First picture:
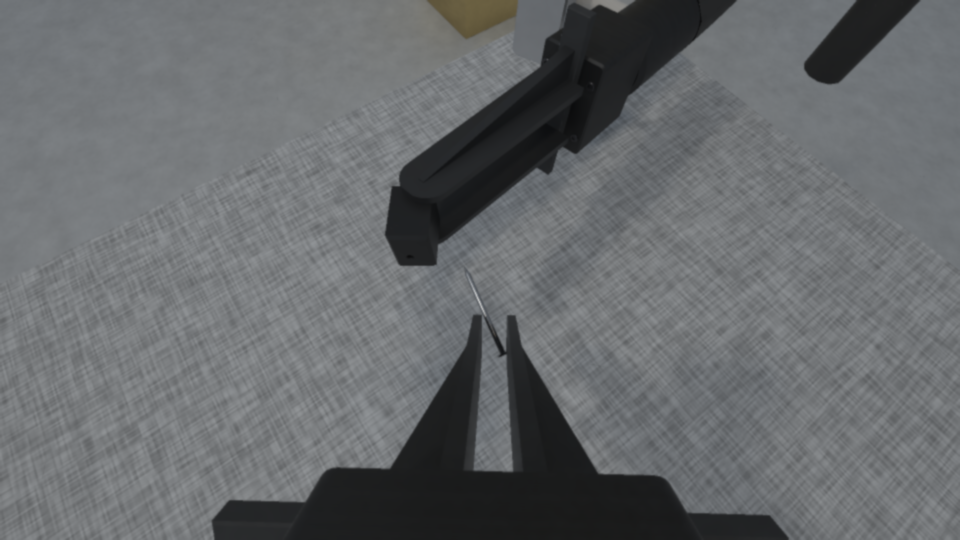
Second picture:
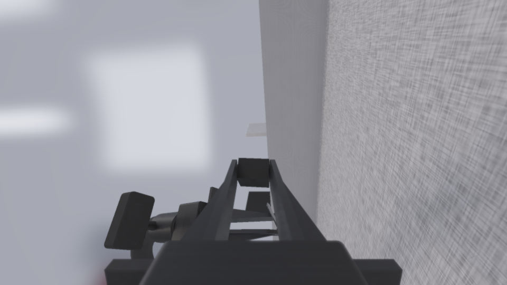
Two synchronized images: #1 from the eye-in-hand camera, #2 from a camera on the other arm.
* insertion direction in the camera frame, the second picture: [-0.09, -0.47, -0.88]
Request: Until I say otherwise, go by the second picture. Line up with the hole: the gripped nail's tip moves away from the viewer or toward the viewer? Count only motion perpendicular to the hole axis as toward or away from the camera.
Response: away
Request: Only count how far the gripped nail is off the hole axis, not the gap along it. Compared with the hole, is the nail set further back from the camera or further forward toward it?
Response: Further forward
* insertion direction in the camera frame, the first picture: [0.02, -0.90, 0.43]
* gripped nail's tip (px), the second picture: [267, 202]
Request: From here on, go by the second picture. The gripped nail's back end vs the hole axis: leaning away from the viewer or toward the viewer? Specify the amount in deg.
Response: toward, 28 degrees
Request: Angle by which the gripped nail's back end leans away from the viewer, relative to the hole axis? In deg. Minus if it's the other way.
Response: -28
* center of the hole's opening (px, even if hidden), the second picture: [258, 176]
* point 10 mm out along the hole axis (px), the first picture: [407, 277]
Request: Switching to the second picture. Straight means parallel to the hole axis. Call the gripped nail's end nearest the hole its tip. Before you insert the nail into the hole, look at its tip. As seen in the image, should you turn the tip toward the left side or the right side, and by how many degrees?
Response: The right side, 9 degrees
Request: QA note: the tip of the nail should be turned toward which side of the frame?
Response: Right
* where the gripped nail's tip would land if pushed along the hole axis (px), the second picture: [267, 202]
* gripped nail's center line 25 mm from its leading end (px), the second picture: [274, 219]
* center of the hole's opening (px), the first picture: [410, 257]
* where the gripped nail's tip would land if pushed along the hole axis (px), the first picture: [464, 266]
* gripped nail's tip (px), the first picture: [464, 266]
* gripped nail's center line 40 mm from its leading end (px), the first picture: [500, 347]
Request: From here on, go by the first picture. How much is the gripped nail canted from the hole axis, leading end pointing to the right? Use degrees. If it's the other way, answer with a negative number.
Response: -27
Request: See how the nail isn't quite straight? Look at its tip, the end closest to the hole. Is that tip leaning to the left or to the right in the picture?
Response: Left
